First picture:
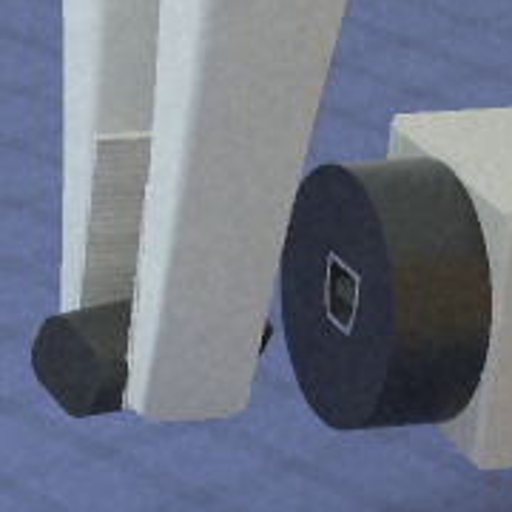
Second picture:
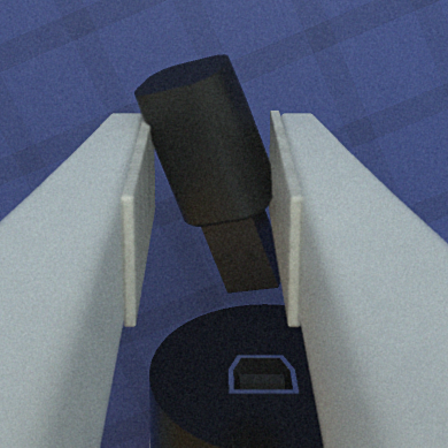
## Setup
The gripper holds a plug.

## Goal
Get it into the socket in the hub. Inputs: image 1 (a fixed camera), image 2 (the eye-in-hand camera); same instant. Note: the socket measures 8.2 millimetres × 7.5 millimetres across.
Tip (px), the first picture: x=248, y=329
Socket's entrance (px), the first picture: x=341, y=295
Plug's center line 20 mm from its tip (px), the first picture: x=137, y=352
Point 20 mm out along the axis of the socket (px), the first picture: x=202, y=305
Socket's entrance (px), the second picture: x=262, y=373
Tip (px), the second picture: x=260, y=275
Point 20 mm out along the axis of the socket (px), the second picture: x=263, y=243
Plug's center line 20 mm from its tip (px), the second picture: x=212, y=154
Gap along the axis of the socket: 13.2 mm
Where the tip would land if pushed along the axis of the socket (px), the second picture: x=259, y=357
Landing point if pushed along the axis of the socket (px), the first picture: x=338, y=322
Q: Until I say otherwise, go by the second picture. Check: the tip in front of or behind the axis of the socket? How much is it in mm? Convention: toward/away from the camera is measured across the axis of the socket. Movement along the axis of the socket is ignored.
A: 3.8 mm behind
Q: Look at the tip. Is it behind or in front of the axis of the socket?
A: Behind
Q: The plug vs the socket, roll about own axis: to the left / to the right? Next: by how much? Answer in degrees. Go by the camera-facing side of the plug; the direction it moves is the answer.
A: 21 degrees left
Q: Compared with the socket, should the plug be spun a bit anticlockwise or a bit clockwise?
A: anticlockwise
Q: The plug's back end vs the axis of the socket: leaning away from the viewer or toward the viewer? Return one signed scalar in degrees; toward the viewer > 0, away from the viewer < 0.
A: +5
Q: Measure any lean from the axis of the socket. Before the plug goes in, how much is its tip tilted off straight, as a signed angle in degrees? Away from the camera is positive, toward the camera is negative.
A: +5°
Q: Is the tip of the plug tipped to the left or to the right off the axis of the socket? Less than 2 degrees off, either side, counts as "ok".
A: Right
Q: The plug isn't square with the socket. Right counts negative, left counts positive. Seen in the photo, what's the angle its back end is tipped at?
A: 20°
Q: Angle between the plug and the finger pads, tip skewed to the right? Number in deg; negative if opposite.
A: +20
